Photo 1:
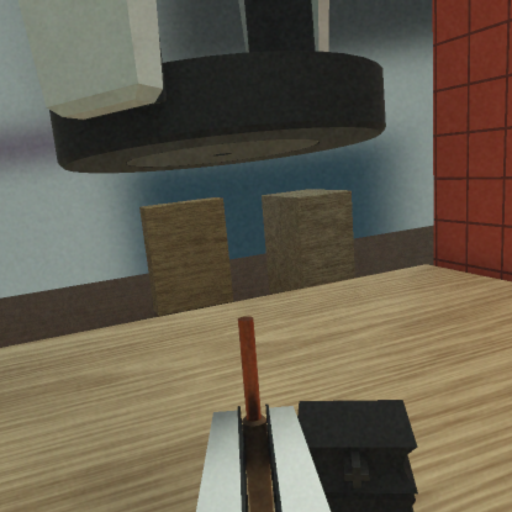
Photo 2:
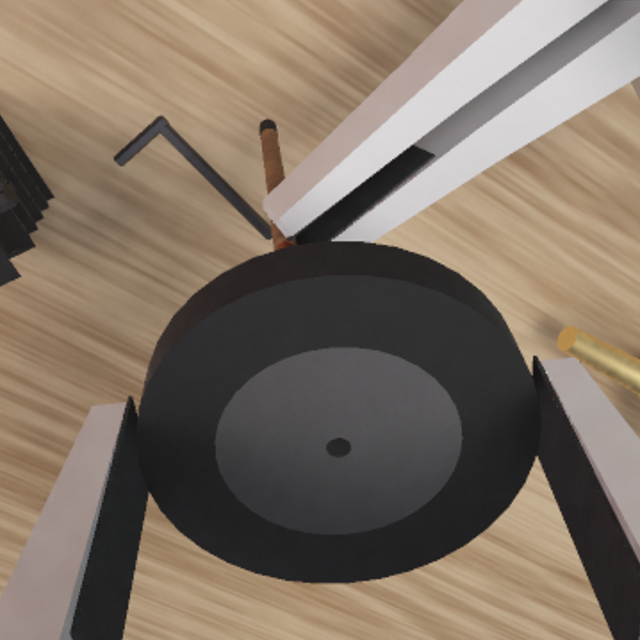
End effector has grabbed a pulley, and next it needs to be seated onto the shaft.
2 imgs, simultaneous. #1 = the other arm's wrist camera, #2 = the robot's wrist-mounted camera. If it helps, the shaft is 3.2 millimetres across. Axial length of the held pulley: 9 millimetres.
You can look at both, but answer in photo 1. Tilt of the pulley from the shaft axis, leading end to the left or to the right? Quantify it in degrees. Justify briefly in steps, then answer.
Leading end at (222, 154)
10 mm back along its center line: (215, 95)
If it were straight, that would be at (216, 95)
The difference has a component of 1.1 px to the left
At about 5.73 px/mm, that's 1.1 / 5.73 = 0.2 mm
Its rear end leans asin(0.2 / 10) = 1° that way, so its leading end points to the right
=> Right, 1 degree

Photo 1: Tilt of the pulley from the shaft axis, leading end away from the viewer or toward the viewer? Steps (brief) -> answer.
Leading end at (222, 154)
10 mm back along its center line: (215, 95)
If it were straight, that would be at (216, 95)
The difference has a component of 0.5 px away from the viewer
At about 0.69 px/mm, that's 0.5 / 0.69 = 0.7 mm
Its rear end leans asin(0.7 / 10) = 4° that way, so its leading end points toward the viewer
=> Toward

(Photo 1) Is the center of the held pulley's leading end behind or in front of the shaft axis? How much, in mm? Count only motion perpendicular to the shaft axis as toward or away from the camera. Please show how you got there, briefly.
Photo 1: leading end at (222, 154), shaft at (245, 318)
Photo 2: leading end at (333, 402), shaft at (293, 299)
Let g be the gap along the axis, d the offset away from photo 1's camera, and s the offset to the right in photo 1
s ≈ -1.7 mm
In photo 1 it looks 29.5 mm out along the axis: 0.96 g + 0.29 d = 29.5
In photo 2 it looks 3.7 mm across the axis (right is positive): -0.89 d - 0.46 s = 3.7
Solving: g = 31.7 mm, d = -3.3 mm
=> In front, 3.3 mm
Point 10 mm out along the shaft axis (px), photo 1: (241, 269)
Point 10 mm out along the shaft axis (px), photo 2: (297, 327)
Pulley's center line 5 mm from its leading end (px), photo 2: (336, 425)
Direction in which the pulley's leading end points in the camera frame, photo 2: [-0.02, -0.45, 0.89]
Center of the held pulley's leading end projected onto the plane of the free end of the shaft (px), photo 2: (312, 296)
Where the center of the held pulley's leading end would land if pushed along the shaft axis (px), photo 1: (237, 324)
